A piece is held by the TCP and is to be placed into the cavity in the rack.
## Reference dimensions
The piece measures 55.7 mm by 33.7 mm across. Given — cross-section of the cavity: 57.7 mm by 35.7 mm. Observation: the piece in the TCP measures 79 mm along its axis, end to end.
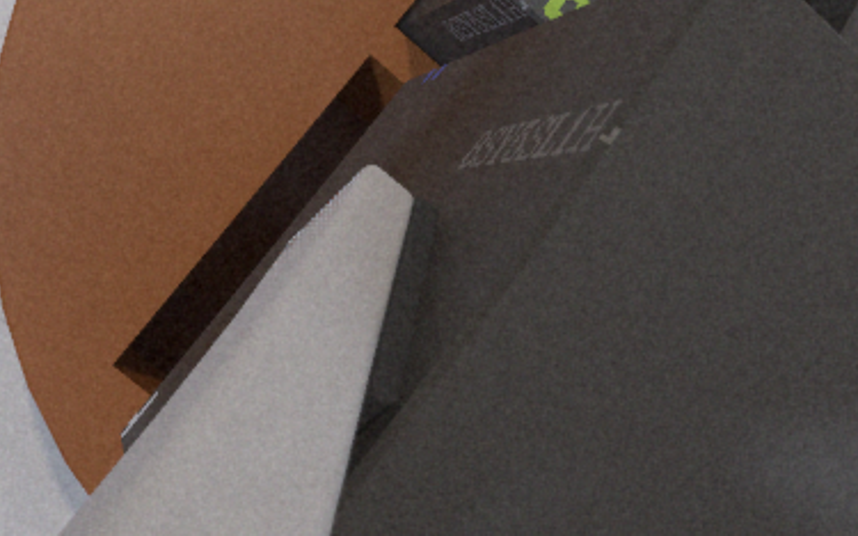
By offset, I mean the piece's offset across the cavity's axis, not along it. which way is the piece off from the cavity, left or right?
left

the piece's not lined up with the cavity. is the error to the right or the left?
to the left

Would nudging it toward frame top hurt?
No

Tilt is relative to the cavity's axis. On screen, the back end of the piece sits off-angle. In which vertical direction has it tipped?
Up

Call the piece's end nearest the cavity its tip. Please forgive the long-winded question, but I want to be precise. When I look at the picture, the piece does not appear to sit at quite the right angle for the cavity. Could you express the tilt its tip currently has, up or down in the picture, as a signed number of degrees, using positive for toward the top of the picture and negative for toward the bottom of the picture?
-2°

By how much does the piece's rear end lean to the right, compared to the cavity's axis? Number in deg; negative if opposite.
0
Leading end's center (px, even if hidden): [373, 341]
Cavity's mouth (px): [341, 288]
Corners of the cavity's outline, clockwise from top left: [370, 54], [551, 208], [316, 517], [112, 365]
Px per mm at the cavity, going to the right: 7.0

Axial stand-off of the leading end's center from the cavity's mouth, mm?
Hard to tell when looking along the axis: about 11 to 28 mm. A side view would help.
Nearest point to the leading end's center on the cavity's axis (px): [382, 305]
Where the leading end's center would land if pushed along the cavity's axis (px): [333, 319]
